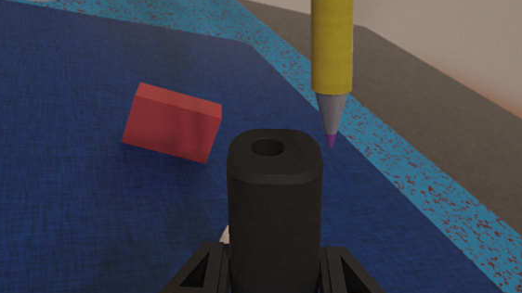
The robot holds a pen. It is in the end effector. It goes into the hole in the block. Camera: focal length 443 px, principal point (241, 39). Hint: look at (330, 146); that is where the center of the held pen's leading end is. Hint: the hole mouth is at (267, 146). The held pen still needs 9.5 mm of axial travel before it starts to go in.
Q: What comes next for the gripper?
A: Swing the pen's back end 6.1° toward the viewer, pivoting on its leading end. Move the pen 12 mm to the left and 15 mm away from the viewer. Then guide it straight in.
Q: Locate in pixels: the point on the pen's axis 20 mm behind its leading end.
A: (331, 37)
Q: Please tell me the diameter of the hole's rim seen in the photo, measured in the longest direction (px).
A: 34 px
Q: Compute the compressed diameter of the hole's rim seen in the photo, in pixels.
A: 18 px
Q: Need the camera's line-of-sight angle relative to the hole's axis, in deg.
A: 59.0°
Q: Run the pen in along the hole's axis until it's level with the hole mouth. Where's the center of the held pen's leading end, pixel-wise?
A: (328, 191)
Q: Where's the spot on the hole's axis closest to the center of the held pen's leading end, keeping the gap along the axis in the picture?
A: (267, 107)
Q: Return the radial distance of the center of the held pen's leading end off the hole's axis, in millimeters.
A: 19 mm
